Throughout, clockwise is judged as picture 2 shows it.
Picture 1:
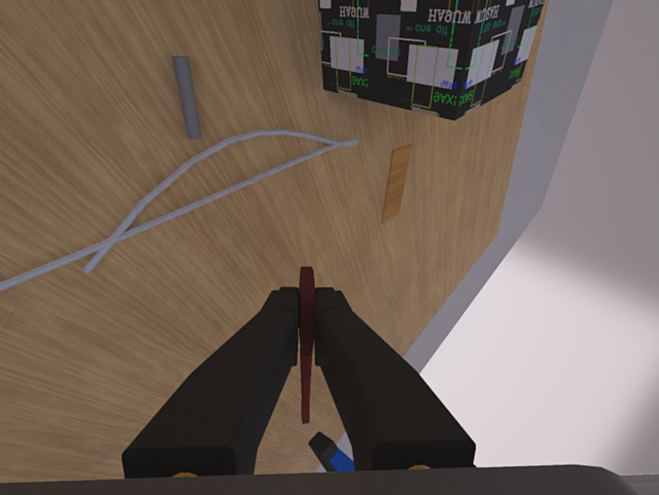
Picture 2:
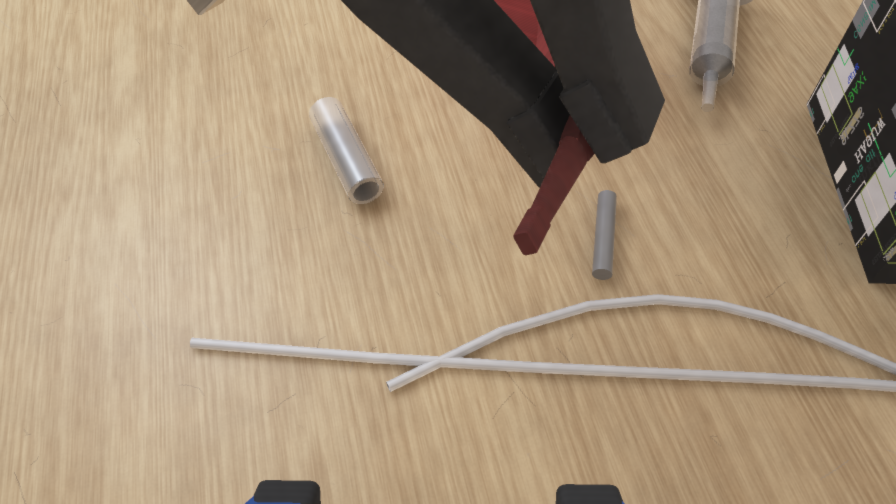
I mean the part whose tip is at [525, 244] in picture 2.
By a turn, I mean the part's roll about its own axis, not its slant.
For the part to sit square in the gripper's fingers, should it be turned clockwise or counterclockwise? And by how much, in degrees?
7° counterclockwise
